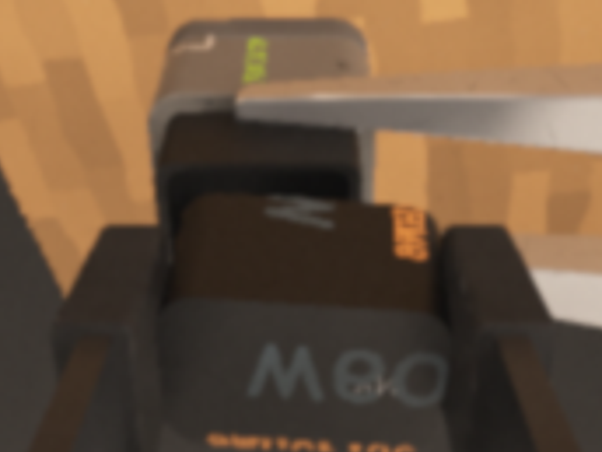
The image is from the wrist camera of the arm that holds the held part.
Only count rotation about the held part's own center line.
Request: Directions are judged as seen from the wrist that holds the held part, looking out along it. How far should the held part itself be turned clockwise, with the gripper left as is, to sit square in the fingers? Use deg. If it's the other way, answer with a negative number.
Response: -2
